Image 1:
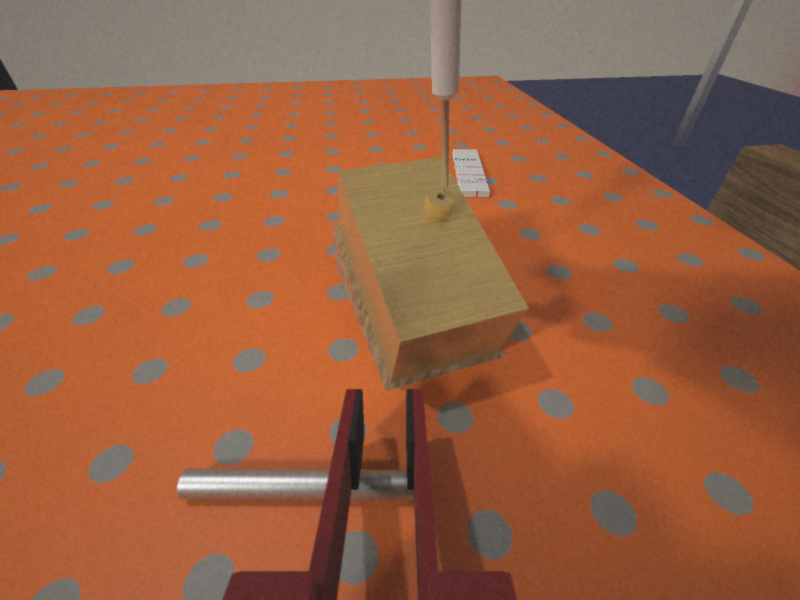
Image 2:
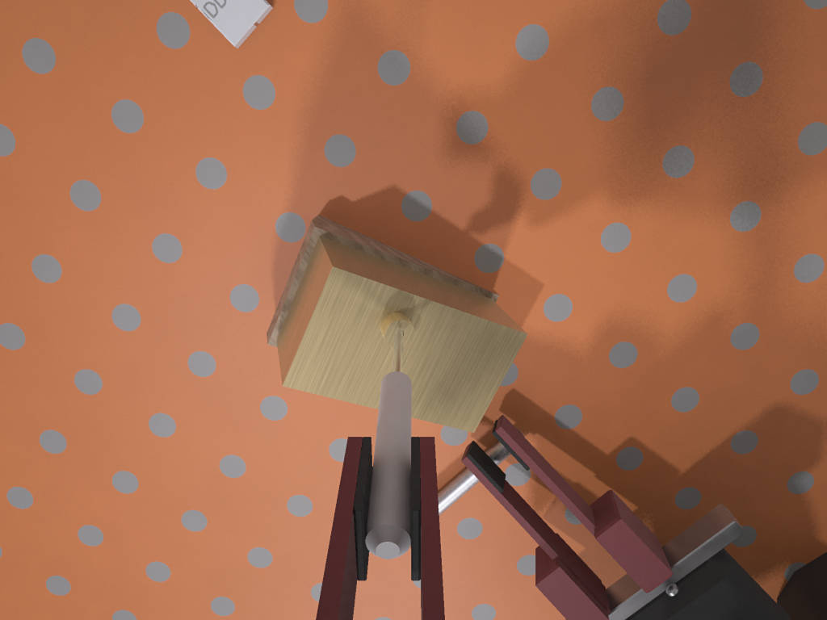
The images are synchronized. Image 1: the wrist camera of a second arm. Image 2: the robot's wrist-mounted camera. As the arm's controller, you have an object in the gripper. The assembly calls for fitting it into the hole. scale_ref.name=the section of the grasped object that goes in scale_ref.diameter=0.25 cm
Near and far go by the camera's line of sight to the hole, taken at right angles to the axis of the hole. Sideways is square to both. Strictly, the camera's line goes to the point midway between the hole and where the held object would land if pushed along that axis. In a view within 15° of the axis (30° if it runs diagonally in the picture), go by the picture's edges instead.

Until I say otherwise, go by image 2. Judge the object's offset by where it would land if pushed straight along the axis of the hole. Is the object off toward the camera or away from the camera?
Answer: toward the camera

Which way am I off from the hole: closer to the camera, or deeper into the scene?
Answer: Closer to the camera.
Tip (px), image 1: (445,193)
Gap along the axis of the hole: 0.2 mm
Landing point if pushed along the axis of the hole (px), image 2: (399,328)

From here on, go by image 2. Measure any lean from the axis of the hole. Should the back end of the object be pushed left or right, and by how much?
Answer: Right, 14°
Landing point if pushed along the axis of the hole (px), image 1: (444,193)
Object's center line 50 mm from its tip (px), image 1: (445,34)
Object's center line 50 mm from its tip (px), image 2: (394,415)
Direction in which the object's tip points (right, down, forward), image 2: [0.00, -0.40, 0.92]
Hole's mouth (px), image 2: (399,334)
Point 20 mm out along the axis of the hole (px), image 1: (452,150)
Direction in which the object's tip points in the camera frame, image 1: [0.08, 0.70, 0.71]
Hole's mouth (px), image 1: (441,196)

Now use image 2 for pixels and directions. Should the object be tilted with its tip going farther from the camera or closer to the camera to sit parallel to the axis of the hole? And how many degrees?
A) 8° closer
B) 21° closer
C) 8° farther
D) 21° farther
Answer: A
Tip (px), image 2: (399,328)

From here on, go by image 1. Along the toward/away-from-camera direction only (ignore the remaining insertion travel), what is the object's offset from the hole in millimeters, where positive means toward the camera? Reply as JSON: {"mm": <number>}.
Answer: {"mm": -1.9}

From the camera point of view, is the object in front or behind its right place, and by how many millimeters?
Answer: Behind, 1.9 mm
